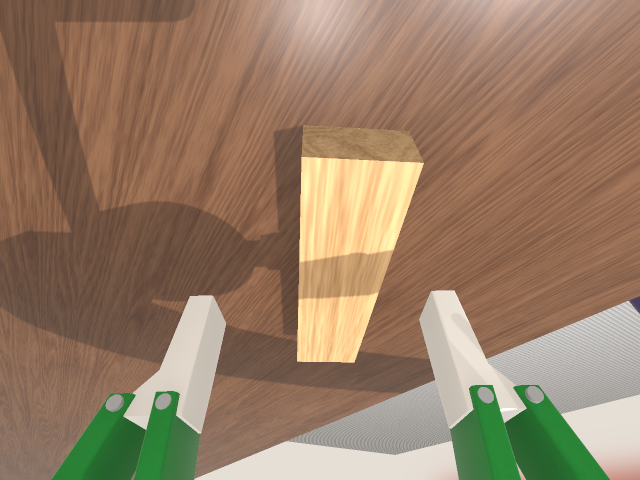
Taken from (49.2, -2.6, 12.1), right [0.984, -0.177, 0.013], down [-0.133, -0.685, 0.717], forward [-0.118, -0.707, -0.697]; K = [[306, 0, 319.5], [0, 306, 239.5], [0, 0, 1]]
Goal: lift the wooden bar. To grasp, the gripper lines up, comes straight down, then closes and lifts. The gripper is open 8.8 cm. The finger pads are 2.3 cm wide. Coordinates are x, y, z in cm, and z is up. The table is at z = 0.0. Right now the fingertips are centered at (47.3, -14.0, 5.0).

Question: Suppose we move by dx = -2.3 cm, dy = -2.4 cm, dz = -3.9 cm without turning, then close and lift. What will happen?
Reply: A finger hits the wooden bar on the way in.

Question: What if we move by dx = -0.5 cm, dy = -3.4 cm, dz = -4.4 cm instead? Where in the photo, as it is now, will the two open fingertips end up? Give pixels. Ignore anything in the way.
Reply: (250, 276) and (394, 273)

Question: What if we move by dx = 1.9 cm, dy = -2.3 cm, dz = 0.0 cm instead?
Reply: (278, 331) and (463, 327)
